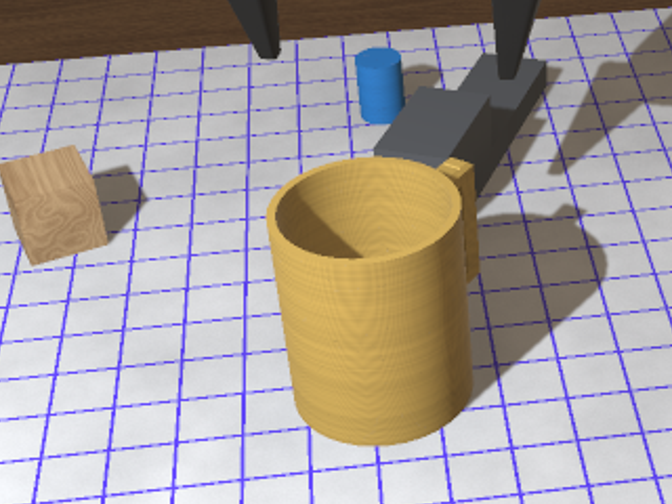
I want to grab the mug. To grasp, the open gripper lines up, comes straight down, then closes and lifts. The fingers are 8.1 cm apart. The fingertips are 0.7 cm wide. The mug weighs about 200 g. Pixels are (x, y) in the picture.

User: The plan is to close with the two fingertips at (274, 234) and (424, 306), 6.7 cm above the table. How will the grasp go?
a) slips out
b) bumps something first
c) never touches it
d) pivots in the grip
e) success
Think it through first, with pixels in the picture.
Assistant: Way in: clear.
The fingers overlap it by 2.2 cm from their tips.
Width at the pads: 7.2 cm
Once gripped, the pads press on it about 10° from head-on.
Weight: about 200 g
Center of mass: (385, 304), 1.9 cm horizontally from the middle of where it's gripped
The pads can hold that.
Answer: e
